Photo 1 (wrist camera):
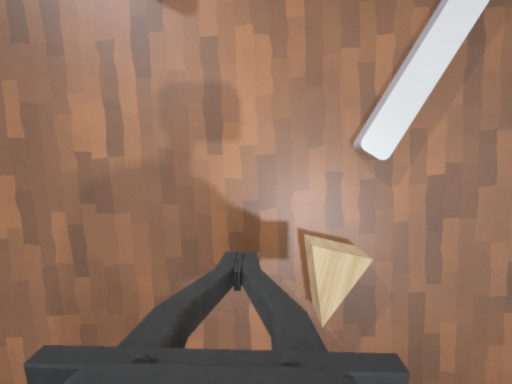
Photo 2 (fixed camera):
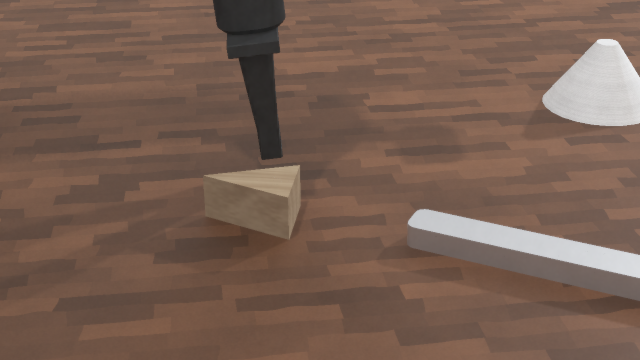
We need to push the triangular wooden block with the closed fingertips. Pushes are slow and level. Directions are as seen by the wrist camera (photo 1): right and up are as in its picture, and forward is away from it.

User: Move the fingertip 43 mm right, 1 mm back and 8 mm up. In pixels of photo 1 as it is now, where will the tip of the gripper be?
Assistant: (318, 247)

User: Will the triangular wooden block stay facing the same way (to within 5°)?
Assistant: No
